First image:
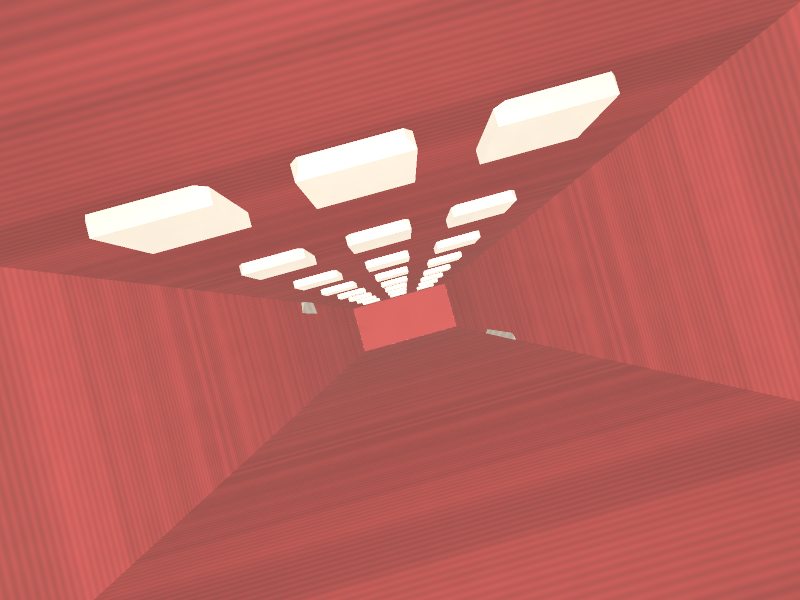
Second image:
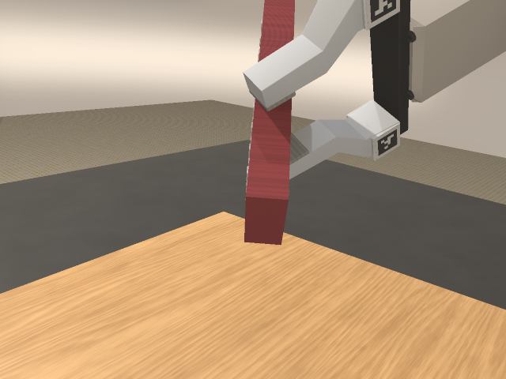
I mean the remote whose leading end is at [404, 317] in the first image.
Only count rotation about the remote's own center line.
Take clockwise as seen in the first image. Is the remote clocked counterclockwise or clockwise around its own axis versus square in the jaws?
counterclockwise
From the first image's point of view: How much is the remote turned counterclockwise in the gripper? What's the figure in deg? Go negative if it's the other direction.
15
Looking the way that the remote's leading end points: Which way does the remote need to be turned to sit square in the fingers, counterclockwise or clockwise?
clockwise
